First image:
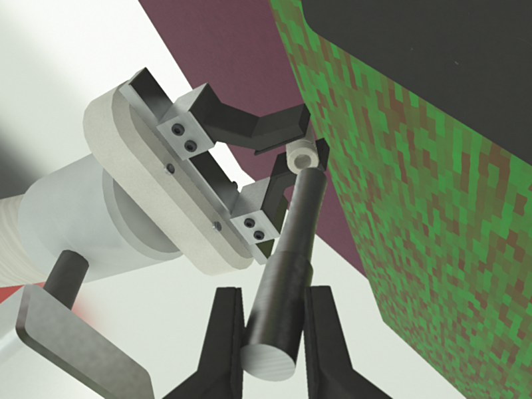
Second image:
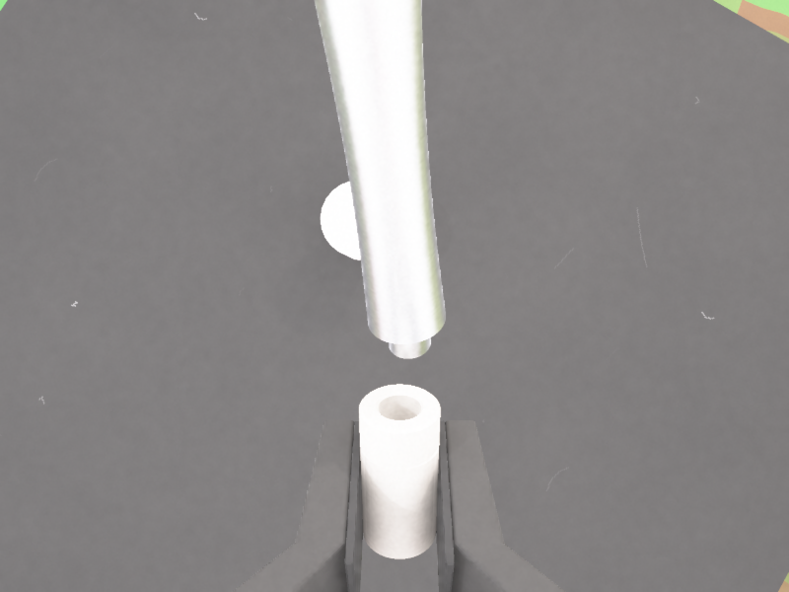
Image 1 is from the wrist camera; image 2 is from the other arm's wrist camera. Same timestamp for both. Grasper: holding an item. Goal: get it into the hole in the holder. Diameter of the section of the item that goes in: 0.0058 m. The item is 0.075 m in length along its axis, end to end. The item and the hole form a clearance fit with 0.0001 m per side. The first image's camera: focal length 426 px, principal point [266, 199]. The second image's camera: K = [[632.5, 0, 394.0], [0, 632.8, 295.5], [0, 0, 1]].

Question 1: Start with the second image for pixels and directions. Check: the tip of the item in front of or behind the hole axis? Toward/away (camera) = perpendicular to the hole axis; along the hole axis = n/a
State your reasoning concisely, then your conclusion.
The second image: tip at [409, 344], hole at [399, 405]
The first image: tip at [313, 173], hole at [303, 162]
Let g be the gap along the axis, d the offset away from the second image's camera, and s the offset to the right in the second image
s ≈ 1.4 mm
In the second image it looks 8.3 mm out along the axis: 0.81 g + 0.58 d - 0.01 s = 8.3
In the first image it looks 3.1 mm across the axis (right is positive): 0.94 d + 0.34 s = 3.1
Solving: g = 8.3 mm, d = 2.8 mm
Answer: behind
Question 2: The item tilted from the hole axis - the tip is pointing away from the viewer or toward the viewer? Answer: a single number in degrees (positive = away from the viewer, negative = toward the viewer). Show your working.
If it were straight, the item would be seen about 60° from end-on
It's seen about 48° from end-on
Its rear end leans 60 - 48 = 12° toward the viewer, so its tip points away from the viewer
Answer: 12
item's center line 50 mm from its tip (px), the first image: [287, 275]
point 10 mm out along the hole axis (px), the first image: [305, 176]
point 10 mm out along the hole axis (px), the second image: [399, 343]
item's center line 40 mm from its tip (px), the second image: [373, 46]
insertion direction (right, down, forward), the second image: [0.00, 0.90, 0.44]
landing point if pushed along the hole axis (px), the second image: [409, 394]
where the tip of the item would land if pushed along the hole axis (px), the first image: [311, 161]
